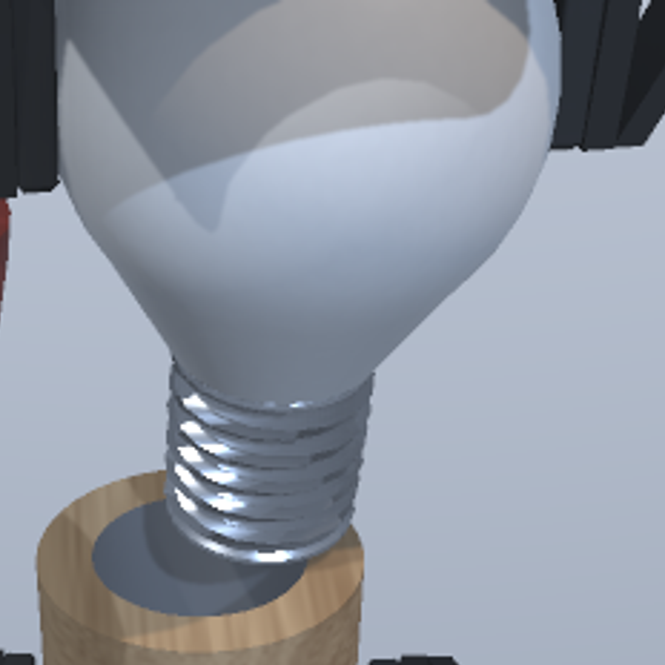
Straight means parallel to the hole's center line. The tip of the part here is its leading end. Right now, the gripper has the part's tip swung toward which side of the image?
Left
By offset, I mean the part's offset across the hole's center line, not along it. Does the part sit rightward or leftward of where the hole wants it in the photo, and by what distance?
Rightward, 3.6 mm
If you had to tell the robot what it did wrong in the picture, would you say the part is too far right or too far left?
I'd say it's too far right.
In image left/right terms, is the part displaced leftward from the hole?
No
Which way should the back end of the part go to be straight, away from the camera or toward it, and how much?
Away from the camera, 6 degrees.
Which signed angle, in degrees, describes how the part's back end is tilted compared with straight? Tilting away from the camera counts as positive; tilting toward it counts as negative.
-6°
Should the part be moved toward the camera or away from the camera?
toward the camera
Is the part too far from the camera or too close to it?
Too far from the camera, by 3.0 mm.
